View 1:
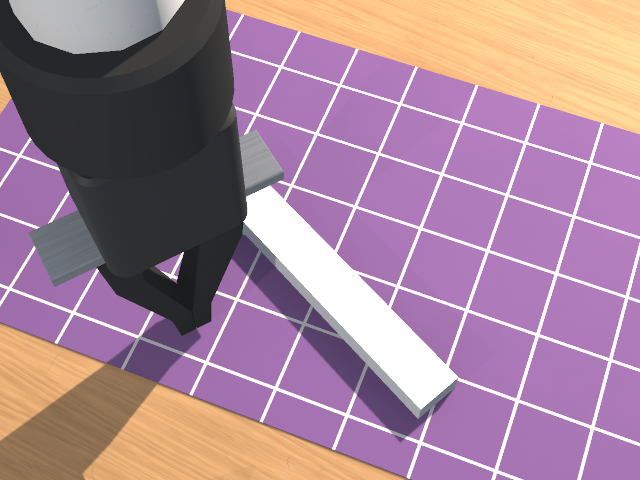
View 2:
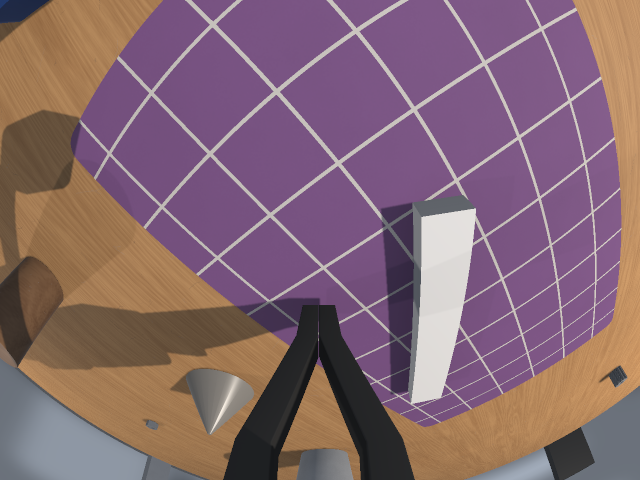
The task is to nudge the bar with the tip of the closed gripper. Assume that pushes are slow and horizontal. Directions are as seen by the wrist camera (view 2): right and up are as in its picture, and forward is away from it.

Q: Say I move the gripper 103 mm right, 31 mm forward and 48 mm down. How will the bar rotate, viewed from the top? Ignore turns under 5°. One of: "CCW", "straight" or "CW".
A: CCW
